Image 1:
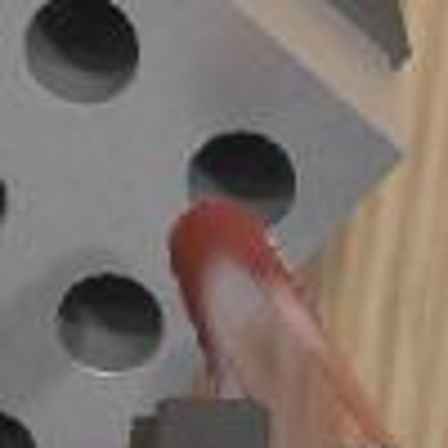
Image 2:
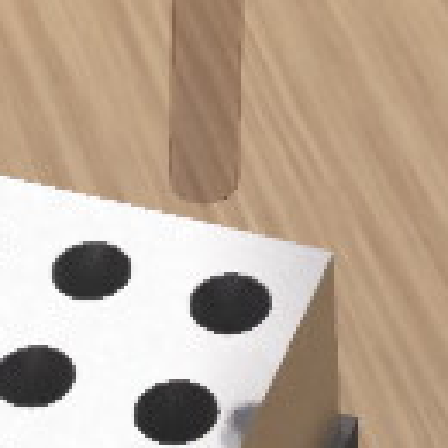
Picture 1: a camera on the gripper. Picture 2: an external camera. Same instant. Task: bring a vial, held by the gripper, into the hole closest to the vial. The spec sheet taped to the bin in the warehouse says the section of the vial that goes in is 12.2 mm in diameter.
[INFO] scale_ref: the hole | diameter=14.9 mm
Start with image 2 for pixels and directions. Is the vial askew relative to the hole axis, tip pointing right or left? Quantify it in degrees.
Left, 5°
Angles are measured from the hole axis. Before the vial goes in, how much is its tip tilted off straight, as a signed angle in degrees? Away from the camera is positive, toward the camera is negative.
-11°
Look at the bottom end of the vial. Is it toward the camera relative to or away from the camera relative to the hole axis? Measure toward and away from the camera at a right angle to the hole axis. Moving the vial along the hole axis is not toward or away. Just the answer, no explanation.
Away
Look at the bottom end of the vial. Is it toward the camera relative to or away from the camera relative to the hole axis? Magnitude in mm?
Away, 1.4 mm
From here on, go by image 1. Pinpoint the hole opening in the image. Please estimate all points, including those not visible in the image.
[241, 184]
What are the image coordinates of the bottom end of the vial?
[216, 248]
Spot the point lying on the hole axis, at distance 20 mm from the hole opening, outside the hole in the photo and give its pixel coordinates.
[238, 238]
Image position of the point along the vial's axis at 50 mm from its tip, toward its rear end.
[273, 363]
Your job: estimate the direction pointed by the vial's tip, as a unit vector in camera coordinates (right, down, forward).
[-0.18, -0.27, 0.95]
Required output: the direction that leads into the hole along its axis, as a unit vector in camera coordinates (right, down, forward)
[-0.04, -0.42, 0.91]
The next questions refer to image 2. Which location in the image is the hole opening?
[229, 303]
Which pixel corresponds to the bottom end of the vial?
[203, 186]
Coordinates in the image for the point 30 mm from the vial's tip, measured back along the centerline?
[206, 41]
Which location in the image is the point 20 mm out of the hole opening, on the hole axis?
[223, 227]
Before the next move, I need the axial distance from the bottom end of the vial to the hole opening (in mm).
29.2 mm
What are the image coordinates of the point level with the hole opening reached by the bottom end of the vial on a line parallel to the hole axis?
[213, 299]
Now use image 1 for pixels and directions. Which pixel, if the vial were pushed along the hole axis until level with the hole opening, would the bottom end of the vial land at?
[223, 168]
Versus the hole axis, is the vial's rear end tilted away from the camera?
No
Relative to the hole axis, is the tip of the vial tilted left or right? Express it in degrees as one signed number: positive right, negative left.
-7
